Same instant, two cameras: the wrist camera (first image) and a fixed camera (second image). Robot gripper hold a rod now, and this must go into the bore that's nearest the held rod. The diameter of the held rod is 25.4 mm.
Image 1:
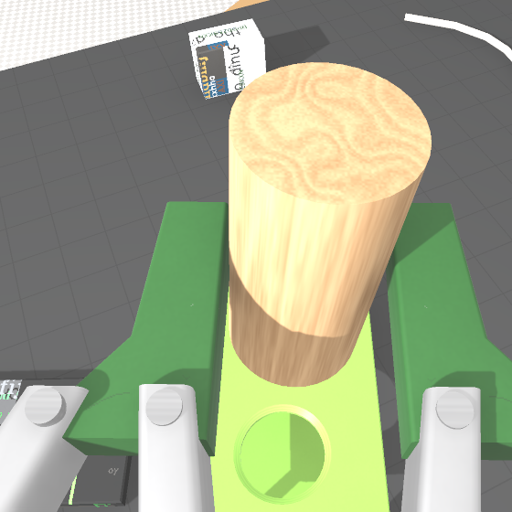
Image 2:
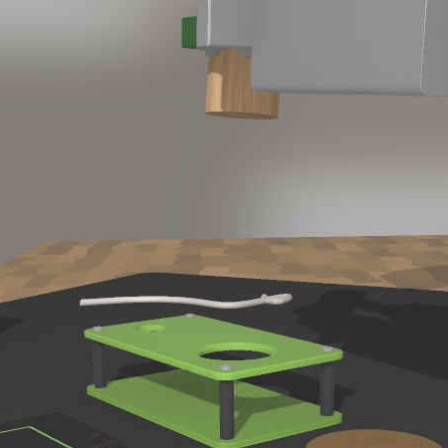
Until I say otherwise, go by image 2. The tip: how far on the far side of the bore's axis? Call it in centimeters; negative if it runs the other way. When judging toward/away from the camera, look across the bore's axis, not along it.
0.26
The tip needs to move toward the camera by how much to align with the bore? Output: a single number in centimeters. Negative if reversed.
0.26
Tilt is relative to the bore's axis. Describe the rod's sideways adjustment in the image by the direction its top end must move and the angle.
Left, 5°
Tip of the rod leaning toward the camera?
Yes
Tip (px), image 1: [293, 325]
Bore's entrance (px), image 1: [282, 451]
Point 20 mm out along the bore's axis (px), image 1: [280, 430]
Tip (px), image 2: [241, 115]
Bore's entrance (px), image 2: [235, 351]
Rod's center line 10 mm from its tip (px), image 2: [243, 85]
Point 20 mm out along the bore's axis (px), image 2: [234, 296]
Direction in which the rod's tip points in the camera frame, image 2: [-0.07, 0.98, 0.17]
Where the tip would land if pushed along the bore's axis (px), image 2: [244, 349]
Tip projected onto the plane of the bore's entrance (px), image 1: [295, 451]
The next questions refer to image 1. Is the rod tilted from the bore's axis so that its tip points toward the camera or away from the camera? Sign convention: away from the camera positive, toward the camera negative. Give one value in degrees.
0
